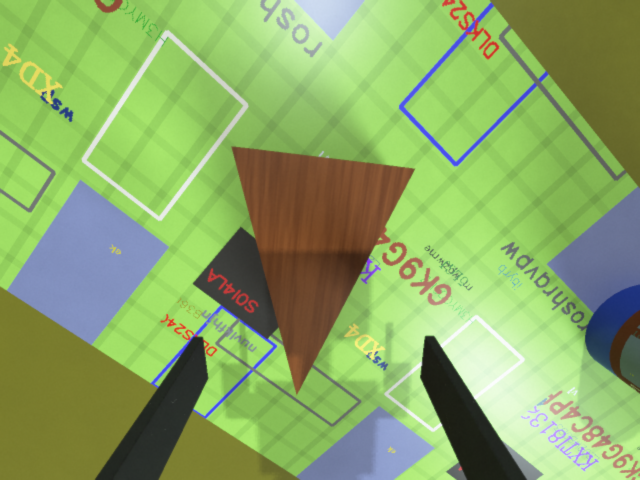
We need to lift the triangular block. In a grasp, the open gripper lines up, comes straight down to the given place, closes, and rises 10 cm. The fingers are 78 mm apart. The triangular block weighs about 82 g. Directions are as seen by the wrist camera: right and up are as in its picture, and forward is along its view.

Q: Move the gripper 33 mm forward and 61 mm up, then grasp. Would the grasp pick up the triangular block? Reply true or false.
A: true
